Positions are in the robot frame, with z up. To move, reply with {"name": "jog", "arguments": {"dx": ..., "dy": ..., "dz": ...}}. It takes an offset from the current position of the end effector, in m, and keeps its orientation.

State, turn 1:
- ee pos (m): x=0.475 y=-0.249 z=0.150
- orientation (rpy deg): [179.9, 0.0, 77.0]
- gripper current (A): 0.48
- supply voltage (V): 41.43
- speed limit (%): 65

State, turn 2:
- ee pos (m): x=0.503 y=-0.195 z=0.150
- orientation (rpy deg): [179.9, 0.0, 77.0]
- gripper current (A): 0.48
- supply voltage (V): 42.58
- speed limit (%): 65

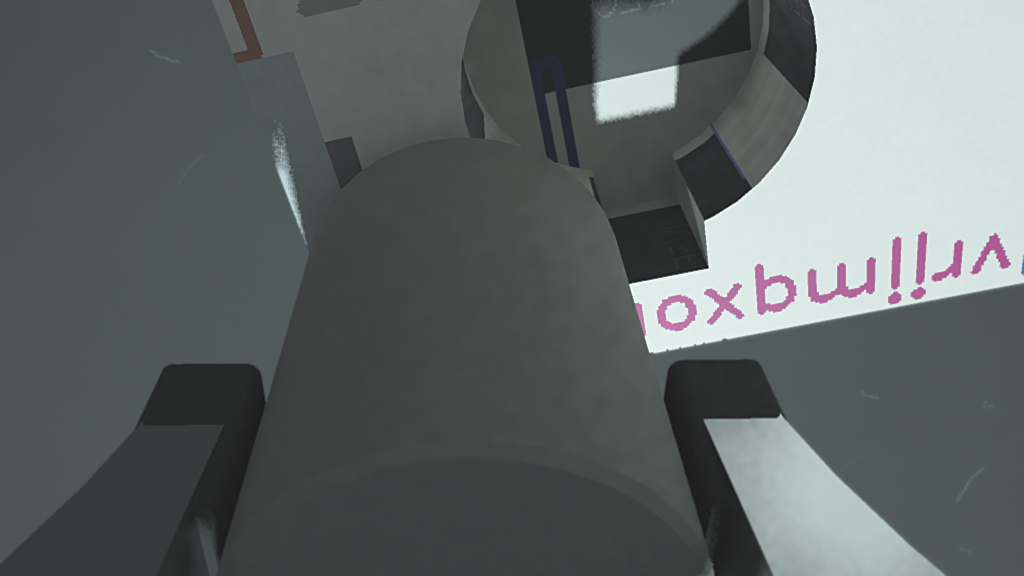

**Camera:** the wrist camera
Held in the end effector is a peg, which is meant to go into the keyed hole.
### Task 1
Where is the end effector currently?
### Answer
x=0.503 y=-0.195 z=0.150
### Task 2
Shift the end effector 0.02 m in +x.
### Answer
{"name": "jog", "arguments": {"dx": 0.020, "dy": 0.000, "dz": 0.000}}
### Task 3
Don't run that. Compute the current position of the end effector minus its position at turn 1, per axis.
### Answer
x=0.028 y=0.054 z=0.000
